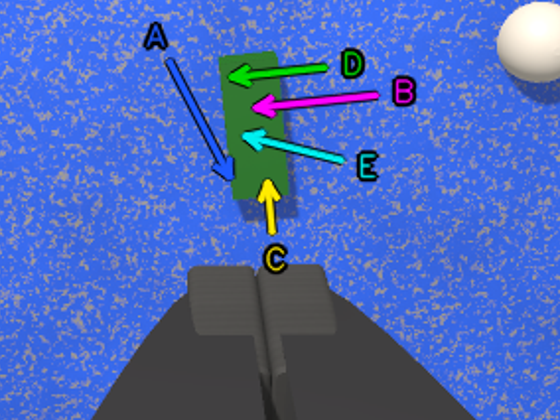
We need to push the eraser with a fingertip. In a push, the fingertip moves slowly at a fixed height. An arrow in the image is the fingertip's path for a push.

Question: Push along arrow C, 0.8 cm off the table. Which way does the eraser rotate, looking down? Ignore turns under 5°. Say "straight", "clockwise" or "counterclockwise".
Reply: straight
